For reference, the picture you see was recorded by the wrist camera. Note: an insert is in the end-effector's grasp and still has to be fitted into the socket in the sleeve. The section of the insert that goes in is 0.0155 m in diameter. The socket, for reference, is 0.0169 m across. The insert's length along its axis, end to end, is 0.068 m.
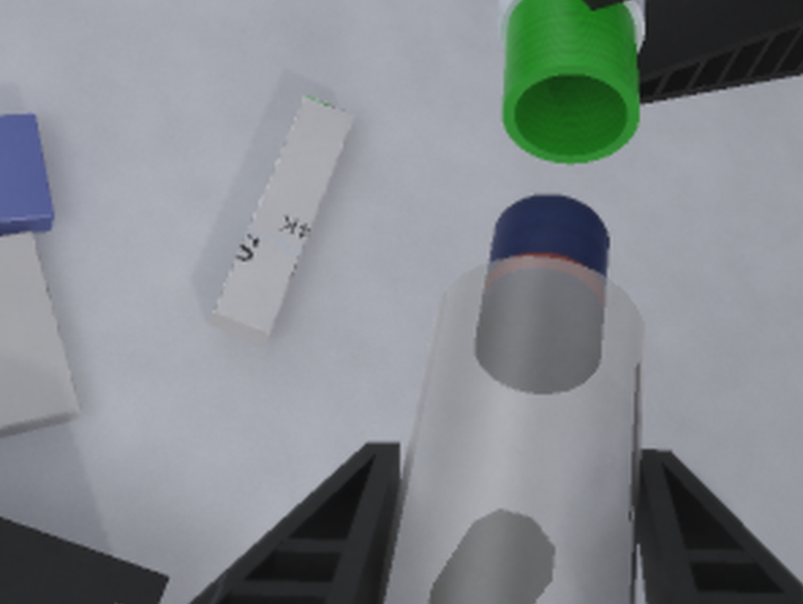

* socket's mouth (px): (570, 116)
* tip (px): (551, 235)
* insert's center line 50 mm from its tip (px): (511, 558)
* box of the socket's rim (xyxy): [514, 74, 627, 155]
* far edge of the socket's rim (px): (570, 155)
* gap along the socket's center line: 26 mm
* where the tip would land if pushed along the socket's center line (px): (553, 103)
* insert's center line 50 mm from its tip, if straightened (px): (547, 589)
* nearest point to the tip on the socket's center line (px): (571, 248)

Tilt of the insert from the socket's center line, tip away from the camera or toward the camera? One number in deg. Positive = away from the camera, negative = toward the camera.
6.7

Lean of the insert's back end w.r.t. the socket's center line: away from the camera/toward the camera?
toward

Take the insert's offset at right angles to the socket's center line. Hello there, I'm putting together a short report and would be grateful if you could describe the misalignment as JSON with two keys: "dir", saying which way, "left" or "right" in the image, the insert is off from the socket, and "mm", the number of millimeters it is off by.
{"dir": "left", "mm": 3}

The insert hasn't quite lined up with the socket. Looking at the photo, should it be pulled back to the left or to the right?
It should be pulled back to the right.

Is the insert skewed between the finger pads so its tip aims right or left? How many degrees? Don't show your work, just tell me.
right, 4.5 degrees

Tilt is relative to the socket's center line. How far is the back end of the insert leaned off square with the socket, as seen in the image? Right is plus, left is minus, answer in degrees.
-4.2°

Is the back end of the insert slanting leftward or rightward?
It slants leftward.

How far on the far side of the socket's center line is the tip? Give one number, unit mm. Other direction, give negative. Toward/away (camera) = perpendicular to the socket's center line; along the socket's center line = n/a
-3

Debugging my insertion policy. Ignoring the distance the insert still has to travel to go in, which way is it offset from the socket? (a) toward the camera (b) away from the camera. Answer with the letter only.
a
